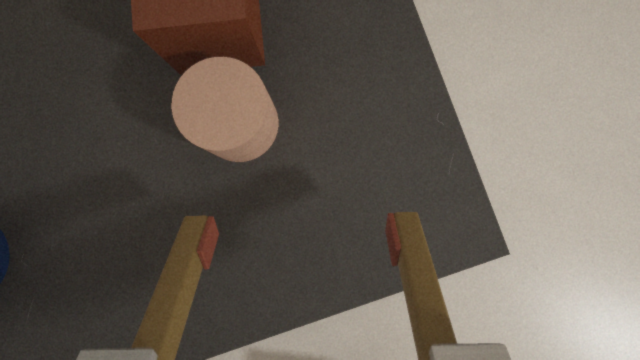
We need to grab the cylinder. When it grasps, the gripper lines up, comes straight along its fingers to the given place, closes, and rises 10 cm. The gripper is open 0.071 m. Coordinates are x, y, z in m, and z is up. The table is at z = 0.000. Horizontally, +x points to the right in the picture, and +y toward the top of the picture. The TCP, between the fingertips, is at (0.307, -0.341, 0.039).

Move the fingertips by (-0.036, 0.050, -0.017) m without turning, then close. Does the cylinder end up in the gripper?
Yes.

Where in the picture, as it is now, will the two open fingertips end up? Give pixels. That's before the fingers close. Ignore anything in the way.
(155, 119) and (302, 116)

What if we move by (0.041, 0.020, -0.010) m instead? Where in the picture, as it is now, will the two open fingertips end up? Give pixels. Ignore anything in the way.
(315, 178) and (473, 175)

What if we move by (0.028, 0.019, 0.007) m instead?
(281, 178) and (458, 174)
